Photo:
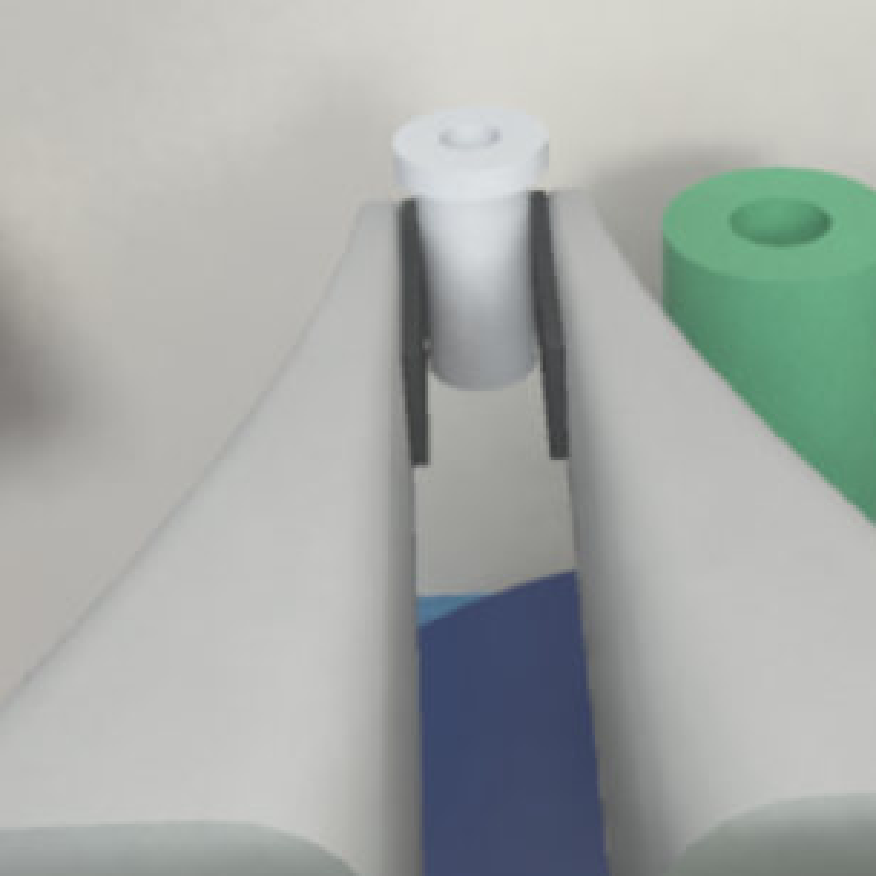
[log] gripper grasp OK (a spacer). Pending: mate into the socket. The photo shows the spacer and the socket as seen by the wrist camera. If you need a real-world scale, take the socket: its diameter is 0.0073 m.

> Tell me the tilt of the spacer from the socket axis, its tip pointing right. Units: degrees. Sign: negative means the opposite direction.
0

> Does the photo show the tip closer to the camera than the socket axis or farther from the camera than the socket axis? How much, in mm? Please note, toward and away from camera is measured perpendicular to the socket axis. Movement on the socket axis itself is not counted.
Closer, 21.3 mm

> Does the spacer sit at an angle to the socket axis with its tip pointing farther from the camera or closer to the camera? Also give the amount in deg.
Closer, 2°

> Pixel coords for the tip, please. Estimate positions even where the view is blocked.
(482, 362)

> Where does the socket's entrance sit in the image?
(780, 221)

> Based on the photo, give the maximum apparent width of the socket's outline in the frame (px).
102 px

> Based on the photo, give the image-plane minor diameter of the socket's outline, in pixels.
49 px

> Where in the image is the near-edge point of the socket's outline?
(783, 246)

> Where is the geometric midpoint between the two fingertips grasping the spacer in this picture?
(476, 248)

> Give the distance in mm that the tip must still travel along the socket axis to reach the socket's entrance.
1.9 mm

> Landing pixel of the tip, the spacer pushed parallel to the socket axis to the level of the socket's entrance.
(484, 386)

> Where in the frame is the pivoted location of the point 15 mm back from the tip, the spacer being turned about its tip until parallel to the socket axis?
(470, 157)
